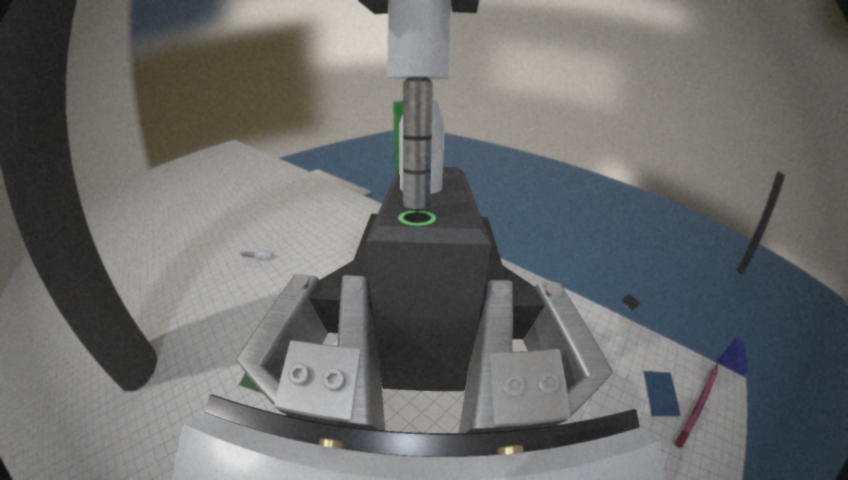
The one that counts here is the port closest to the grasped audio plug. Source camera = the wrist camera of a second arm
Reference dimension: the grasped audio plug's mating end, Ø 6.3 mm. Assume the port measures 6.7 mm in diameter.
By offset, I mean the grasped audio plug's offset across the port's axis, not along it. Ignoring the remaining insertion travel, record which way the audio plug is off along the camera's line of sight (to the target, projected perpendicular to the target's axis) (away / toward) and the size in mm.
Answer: Away, 1.7 mm
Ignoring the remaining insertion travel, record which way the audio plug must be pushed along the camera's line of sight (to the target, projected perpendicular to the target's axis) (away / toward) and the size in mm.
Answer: Toward, 1.7 mm
